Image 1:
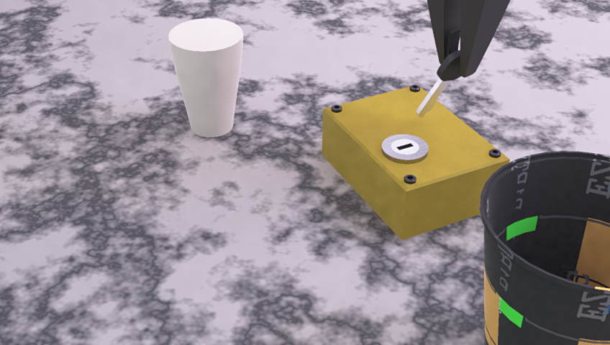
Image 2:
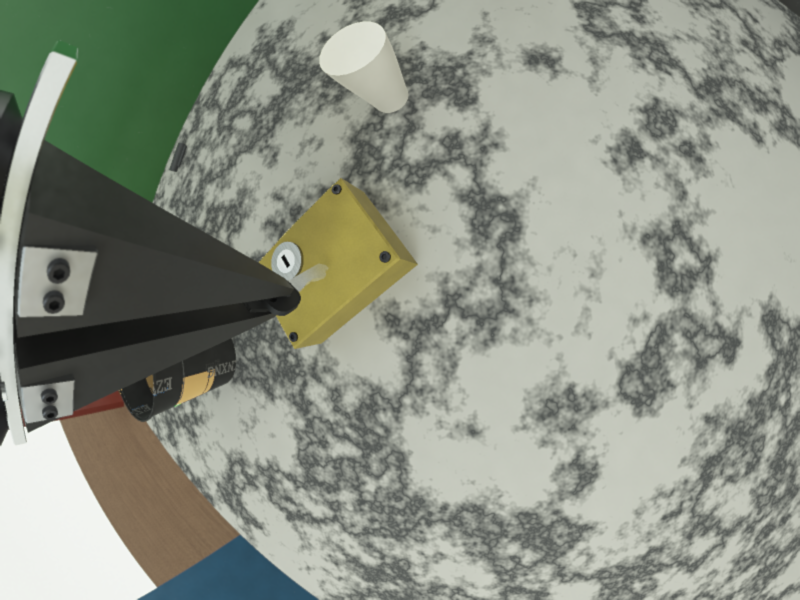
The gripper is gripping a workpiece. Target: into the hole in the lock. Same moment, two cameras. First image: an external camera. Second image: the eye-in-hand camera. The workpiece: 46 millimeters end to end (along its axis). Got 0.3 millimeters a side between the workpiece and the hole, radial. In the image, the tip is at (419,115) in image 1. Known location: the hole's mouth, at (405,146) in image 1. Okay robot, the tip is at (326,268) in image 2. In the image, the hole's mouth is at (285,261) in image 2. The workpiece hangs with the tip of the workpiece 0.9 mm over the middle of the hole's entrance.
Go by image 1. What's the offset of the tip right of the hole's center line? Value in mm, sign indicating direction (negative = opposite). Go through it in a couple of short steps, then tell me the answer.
Tip at (419,115), hole at (405,146)
Gap along the axis ≈ 0.9 mm
Pushed straight in, it lands at (419,117)
Its miss has a component of 11.9 px right
Scale that way ≈ 1.95 px/mm
Offset = 11.9 / 1.95 = 6.1 mm
=> 6.1

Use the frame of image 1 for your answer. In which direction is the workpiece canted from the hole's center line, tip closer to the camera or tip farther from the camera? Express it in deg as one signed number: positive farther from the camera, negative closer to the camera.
8

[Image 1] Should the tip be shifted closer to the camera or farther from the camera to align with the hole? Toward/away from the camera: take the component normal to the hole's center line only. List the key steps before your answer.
Image 1: tip at (419,115), hole at (405,146)
Image 2: tip at (326,268), hole at (285,261)
Let g be the gap along the axis, d the offset away from image 1's camera, and s the offset to the right in image 1
s ≈ 6.1 mm
In image 1 it looks 17.0 mm out along the axis: 0.84 g + 0.55 d = 17.0
In image 2 it looks -22.6 mm out along the axis: 0.65 g - 0.75 d - 0.14 s = -22.6
Solving: g = 0.8 mm, d = 29.7 mm
=> Closer

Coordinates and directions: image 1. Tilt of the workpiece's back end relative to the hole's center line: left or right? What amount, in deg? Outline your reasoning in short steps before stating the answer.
Tip at (419,115)
30 mm back along its center line: (448,75)
If it were straight, that would be at (424,65)
The difference has a component of 24.5 px right
At about 1.99 px/mm, that's 24.5 / 1.99 = 12.3 mm
Its back end leans asin(12.3 / 30) = 24° that way, so its tip points left
=> Right, 24 degrees

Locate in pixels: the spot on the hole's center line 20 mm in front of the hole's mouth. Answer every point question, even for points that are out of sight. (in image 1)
(408,112)

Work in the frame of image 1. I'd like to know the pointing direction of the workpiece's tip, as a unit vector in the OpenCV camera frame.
[-0.39, 0.63, 0.67]

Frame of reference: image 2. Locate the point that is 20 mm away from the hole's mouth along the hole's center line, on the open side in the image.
(262,258)

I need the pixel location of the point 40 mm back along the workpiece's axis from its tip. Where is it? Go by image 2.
(275,298)

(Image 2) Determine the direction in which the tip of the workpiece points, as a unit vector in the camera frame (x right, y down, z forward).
[0.43, -0.41, 0.81]

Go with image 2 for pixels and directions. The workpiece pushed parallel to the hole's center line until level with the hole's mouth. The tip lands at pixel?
(327,268)

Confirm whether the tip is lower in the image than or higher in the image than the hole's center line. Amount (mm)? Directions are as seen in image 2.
Lower, 0.5 mm
